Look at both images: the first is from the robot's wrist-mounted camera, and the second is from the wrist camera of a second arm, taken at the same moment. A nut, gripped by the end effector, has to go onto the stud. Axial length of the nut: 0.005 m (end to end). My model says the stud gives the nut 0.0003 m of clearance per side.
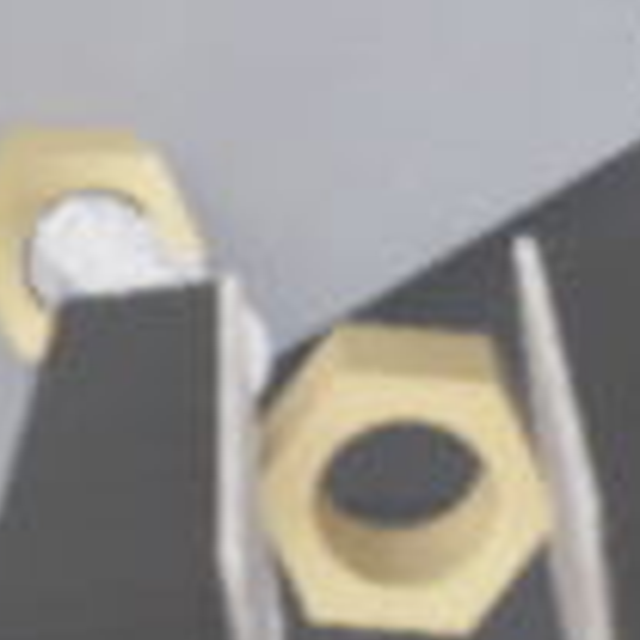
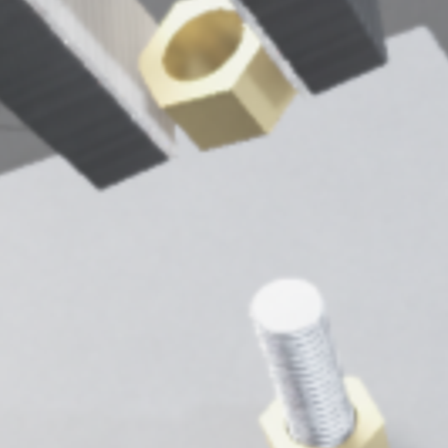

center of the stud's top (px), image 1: x=206, y=365
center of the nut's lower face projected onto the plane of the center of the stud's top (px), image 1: x=221, y=291
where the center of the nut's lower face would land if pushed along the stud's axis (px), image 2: x=295, y=274
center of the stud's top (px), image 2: x=286, y=304
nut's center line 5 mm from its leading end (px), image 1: x=404, y=502
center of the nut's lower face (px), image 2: x=244, y=95

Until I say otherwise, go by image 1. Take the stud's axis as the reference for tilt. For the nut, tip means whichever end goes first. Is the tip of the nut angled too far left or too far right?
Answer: Too far right

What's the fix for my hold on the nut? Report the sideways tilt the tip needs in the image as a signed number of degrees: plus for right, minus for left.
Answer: -20°
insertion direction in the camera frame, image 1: [-0.40, -0.17, 0.90]
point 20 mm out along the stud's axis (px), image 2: x=230, y=118

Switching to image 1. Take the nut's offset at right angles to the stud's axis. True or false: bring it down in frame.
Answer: True
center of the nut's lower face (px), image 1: x=398, y=447
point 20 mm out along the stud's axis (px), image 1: x=390, y=538
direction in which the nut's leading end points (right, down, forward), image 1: [-0.05, -0.21, 0.98]
